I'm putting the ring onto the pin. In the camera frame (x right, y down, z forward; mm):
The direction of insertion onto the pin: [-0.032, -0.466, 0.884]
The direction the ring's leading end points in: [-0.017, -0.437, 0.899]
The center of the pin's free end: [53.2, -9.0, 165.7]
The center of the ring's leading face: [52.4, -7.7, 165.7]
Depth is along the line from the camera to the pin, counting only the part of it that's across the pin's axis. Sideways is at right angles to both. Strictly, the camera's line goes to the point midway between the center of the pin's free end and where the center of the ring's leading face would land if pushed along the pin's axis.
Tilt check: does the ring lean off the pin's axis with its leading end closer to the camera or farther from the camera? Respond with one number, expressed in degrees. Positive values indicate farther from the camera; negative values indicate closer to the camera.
2.0
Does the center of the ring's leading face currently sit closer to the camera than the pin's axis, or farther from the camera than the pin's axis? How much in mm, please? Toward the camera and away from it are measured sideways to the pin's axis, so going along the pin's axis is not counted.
Farther, 0.3 mm
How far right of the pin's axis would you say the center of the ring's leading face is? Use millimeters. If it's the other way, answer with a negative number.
-1.4
